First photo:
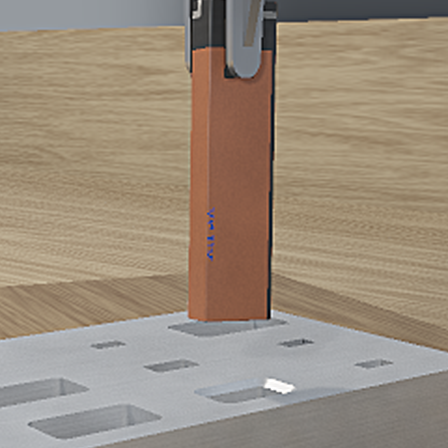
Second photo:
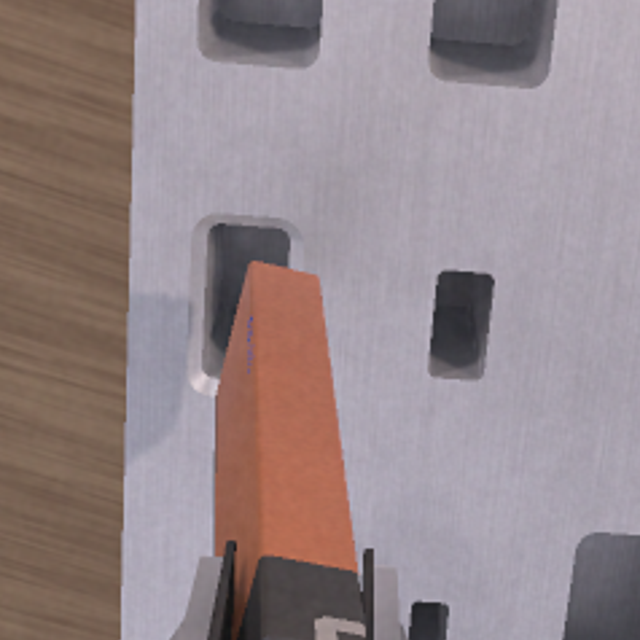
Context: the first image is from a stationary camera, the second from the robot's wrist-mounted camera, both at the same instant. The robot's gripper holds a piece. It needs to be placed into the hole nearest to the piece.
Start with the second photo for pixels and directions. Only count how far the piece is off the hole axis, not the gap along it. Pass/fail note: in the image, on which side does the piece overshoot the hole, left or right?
Right
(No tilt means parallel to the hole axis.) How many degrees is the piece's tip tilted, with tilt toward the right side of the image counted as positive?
-5°
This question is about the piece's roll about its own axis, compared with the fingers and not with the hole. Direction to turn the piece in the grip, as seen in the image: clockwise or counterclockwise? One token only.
counterclockwise
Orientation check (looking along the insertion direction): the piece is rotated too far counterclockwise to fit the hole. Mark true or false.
False
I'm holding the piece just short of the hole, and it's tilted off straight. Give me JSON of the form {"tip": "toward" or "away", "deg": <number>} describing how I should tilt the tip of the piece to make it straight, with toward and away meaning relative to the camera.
{"tip": "away", "deg": 4}
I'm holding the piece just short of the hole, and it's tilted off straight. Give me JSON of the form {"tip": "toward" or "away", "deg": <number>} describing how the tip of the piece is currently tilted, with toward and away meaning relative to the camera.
{"tip": "toward", "deg": 4}
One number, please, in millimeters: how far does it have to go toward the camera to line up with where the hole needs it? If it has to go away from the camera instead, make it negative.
-3 mm
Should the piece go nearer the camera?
No
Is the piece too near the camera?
Yes
